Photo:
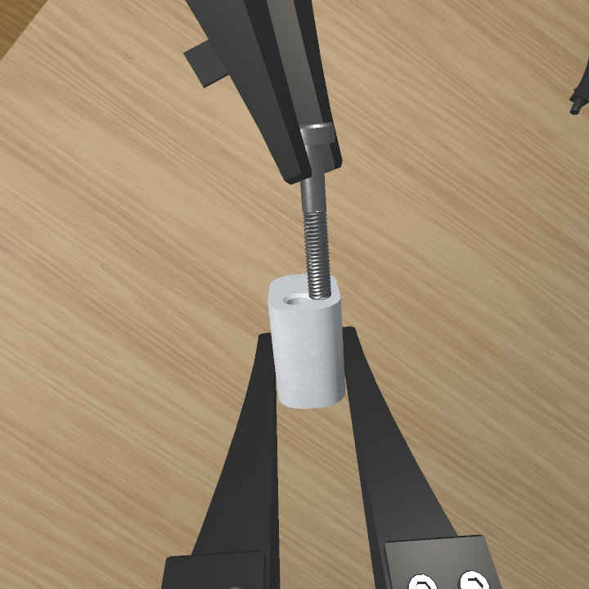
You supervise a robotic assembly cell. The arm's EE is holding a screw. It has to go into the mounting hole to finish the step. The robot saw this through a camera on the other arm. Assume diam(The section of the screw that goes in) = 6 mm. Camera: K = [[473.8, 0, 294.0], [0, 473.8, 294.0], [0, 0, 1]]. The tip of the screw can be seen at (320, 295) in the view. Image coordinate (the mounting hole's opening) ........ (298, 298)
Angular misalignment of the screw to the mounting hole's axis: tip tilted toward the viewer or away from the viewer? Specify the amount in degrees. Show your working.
If it were straight, the screw would be seen about 68° from end-on
It's seen about 68° from end-on
Its tail end leans 68 - 68 = 0°
=> 0 degrees
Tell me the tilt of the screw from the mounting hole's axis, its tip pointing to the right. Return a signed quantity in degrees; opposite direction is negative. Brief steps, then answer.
Tip at (320, 295)
30 mm back along its center line: (312, 177)
If it were straight, that would be at (312, 177)
The difference has a component of 0.0 px to the right
At about 4.28 px/mm, that's 0.0 / 4.28 = 0.0 mm
Its tail end leans asin(0.0 / 30) = 0° that way
=> 0
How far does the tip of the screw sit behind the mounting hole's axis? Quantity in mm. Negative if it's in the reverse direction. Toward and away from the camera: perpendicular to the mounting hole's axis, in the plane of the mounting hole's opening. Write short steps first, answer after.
Tip at (320, 295), mounting hole at (298, 298)
Gap along the axis ≈ 1.8 mm
Pushed straight in, it lands at (320, 302)
Its miss has a component of 5.2 px toward the viewer
Scale that way ≈ 1.45 px/mm
Offset = 5.2 / 1.45 = 3.6 mm
=> -3.6
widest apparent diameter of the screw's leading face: 23 px
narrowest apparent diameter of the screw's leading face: 8 px
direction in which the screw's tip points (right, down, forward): [0.08, 0.93, 0.36]
